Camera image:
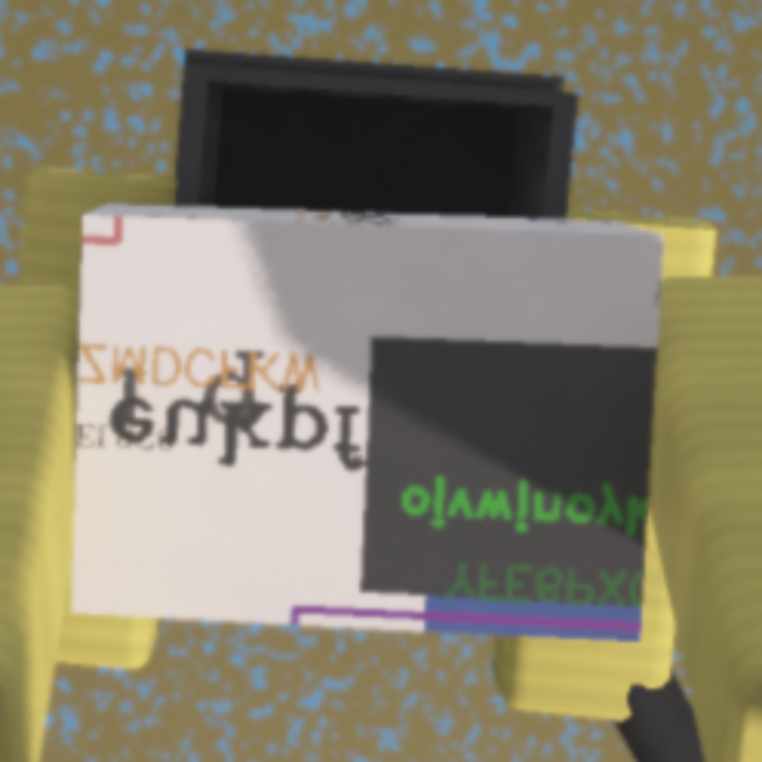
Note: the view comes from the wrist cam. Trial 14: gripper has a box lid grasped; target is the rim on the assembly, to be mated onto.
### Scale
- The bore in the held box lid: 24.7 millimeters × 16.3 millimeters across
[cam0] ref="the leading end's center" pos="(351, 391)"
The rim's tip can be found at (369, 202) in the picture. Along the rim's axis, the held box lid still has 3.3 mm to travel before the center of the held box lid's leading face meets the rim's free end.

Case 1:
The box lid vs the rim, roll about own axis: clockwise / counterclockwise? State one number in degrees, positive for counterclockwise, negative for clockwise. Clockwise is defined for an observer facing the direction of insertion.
3
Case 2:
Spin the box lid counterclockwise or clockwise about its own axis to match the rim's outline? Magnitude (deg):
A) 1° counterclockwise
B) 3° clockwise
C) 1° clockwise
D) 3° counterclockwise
B
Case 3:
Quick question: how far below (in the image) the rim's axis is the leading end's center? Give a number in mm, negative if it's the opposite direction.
10.9
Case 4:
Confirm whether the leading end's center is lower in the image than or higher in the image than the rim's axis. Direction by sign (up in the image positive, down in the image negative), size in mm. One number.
-10.9
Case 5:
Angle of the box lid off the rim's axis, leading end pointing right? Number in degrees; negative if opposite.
-1
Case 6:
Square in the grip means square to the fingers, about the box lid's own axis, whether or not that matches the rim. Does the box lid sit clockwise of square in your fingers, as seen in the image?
Yes
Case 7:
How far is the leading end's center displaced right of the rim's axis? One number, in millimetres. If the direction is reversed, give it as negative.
-1.0
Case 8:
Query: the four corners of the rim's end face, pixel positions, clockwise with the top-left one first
(186, 64), (579, 93), (554, 341), (166, 308)
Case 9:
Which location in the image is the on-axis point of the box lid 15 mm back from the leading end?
(361, 428)
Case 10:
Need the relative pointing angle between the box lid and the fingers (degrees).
26°
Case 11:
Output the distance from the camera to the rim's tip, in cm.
12.8 cm
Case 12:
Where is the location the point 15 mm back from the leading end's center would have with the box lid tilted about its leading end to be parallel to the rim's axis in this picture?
(356, 427)
